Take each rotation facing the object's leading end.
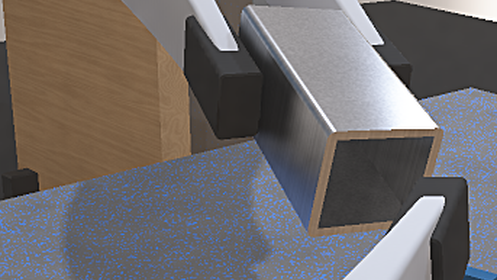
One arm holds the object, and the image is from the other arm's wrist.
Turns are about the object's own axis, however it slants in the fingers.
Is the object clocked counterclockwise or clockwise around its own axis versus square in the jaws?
Clockwise
